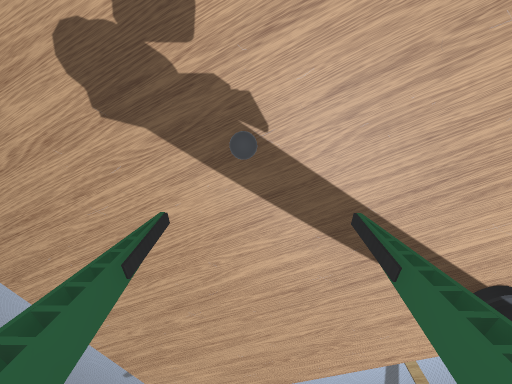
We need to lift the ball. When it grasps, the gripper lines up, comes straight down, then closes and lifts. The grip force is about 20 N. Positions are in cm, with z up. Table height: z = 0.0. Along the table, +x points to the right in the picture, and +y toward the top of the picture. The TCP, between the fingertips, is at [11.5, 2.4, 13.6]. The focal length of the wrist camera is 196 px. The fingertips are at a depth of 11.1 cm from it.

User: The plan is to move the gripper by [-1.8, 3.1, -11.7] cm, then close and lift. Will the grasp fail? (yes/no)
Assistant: yes
